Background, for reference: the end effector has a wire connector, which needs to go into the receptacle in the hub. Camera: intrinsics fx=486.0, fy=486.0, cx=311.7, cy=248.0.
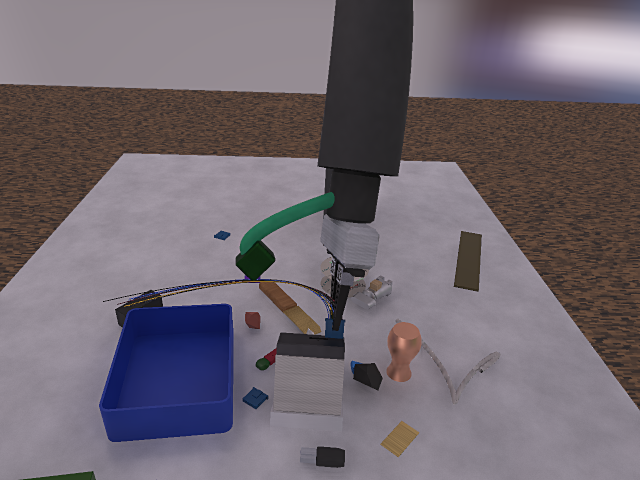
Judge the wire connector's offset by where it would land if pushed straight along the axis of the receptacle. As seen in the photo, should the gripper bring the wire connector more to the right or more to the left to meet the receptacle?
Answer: It should bring it more to the left.

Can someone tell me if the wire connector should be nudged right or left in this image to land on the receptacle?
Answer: It should be nudged left.

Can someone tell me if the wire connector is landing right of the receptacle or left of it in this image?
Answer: It's landing right of it.

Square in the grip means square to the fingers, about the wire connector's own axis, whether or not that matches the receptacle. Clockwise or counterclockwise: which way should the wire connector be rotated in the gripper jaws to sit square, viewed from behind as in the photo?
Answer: Counterclockwise
